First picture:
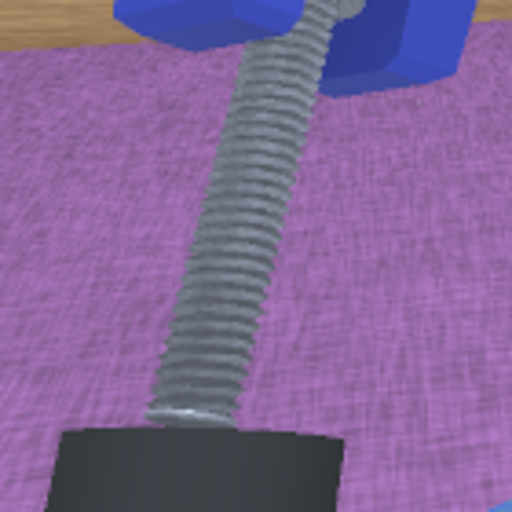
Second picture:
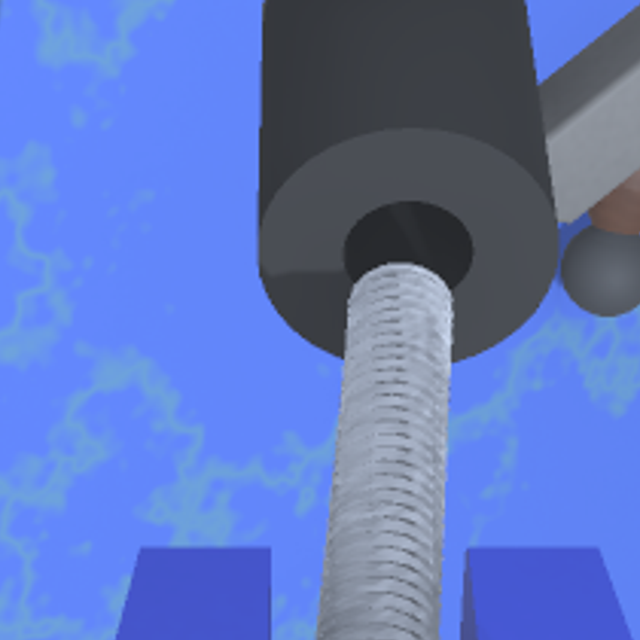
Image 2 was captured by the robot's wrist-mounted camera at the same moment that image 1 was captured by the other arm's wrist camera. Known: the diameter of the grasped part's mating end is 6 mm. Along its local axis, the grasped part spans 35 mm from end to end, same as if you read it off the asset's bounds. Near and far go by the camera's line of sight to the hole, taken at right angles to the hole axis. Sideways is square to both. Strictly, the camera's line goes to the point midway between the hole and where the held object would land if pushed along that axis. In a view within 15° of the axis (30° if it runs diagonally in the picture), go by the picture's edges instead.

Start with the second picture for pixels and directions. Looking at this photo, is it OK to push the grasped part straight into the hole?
No. Swing the grasped part's tail end 4.4 deg right, pivoting on its leading end. Shift the grasped part 0.5 mm right and 2.6 mm toward the camera. Then guide it straight in.
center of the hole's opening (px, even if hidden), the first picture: (208, 438)
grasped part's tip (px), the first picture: (189, 423)
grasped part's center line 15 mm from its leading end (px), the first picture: (246, 202)
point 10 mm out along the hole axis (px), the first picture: (236, 281)
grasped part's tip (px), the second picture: (401, 302)
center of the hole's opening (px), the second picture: (408, 254)
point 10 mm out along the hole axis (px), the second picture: (414, 368)
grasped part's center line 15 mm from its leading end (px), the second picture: (389, 479)
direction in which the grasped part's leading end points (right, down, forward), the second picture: [0.08, -0.63, 0.77]
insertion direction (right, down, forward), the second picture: [0.00, -0.64, 0.77]
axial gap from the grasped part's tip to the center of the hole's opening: 1.0 mm
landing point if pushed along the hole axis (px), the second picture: (401, 291)
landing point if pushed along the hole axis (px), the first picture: (186, 440)
